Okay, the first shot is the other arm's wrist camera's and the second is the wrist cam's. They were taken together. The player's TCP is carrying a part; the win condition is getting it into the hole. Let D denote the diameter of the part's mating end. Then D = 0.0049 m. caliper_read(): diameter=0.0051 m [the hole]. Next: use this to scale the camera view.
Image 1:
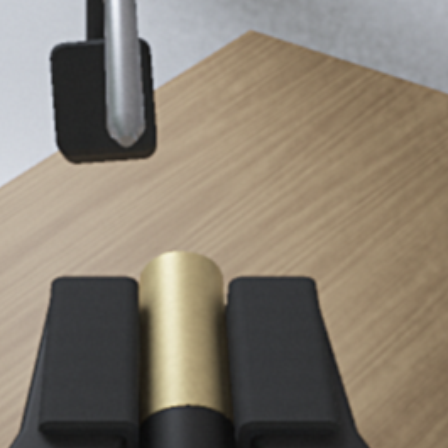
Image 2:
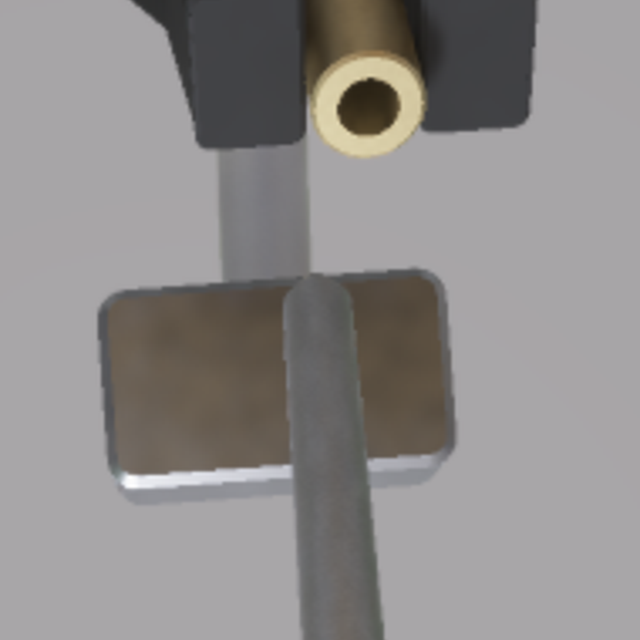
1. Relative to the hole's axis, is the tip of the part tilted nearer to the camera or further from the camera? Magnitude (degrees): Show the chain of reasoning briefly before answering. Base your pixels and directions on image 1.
Tip at [126, 141]
30 mm back along its center line: [120, 12]
If it were straight, that would be at [129, 15]
The difference has a component of 2.7 px nearer to the camera
At about 5.89 px/mm, that's 2.7 / 5.89 = 0.5 mm
Its back end leans asin(0.5 / 30) = 1° that way, so its tip points further from the camera
=> Further, 1 degree
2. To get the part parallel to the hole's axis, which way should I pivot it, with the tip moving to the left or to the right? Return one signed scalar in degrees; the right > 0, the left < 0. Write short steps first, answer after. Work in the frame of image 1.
Tip at [126, 141]
30 mm back along its center line: [120, 12]
If it were straight, that would be at [129, 15]
The difference has a component of 8.2 px to the left
At about 6.66 px/mm, that's 8.2 / 6.66 = 1.2 mm
Its back end leans asin(1.2 / 30) = 2° that way, so its tip points to the right
=> -2
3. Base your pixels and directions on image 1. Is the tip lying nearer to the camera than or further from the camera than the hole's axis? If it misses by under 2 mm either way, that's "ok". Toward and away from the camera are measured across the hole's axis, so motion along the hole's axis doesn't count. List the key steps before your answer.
Image 1: tip at [126, 141], hole at [181, 278]
Image 2: tip at [315, 283], hole at [368, 107]
Let g be the gap along the axis, d the offset away from image 1's camera, and s the offset to the right in image 1
s ≈ -6.4 mm
In image 1 it looks 18.0 mm out along the axis: 0.73 g - 0.69 d - 0.03 s = 18.0
In image 2 it looks 10.7 mm out along the axis: 0.49 g - 0.85 d + 0.18 s = 10.7
Solving: g = 24.6 mm, d = 0.3 mm
=> ok
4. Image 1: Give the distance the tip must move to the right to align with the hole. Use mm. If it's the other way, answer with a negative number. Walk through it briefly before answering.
Tip at [126, 141], hole at [181, 278]
Gap along the axis ≈ 25.0 mm
Pushed straight in, it lands at [123, 282]
Its miss has a component of 57.4 px to the left
Scale that way ≈ 8.96 px/mm
Offset = 57.4 / 8.96 = 6.4 mm
=> 6.4
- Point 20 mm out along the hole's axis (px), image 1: [177, 162]
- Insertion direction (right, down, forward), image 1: [0.00, 0.72, -0.69]
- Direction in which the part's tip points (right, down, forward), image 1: [0.04, 0.73, -0.68]
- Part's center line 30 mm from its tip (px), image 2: [337, 568]
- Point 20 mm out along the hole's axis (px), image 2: [397, 244]
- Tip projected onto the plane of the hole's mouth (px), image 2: [288, 107]
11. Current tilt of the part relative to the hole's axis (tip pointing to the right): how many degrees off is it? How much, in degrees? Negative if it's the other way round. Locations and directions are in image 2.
2
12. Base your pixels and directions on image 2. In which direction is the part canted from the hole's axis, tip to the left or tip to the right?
Right
